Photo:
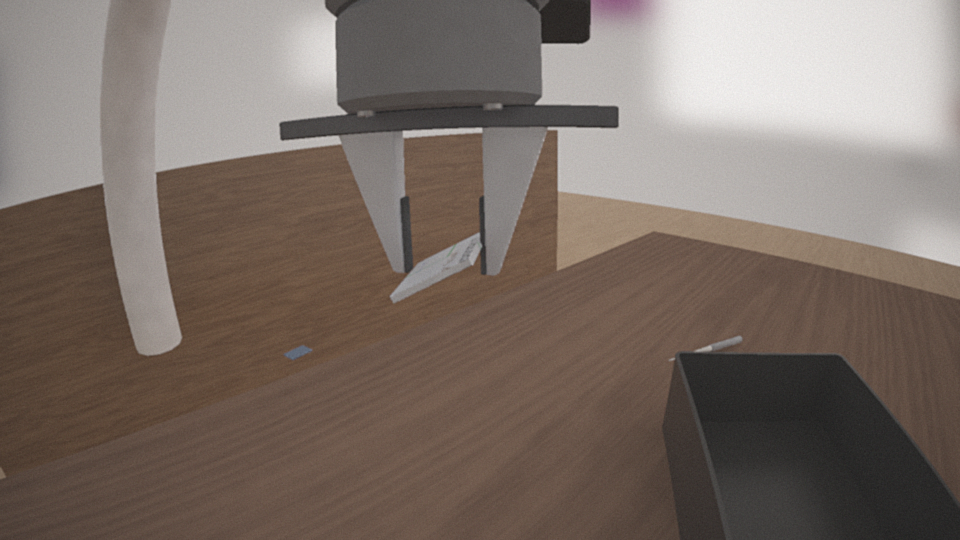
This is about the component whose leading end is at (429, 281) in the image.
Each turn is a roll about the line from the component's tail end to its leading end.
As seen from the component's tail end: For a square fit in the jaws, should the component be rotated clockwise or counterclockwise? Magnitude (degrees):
counterclockwise, 27 deg
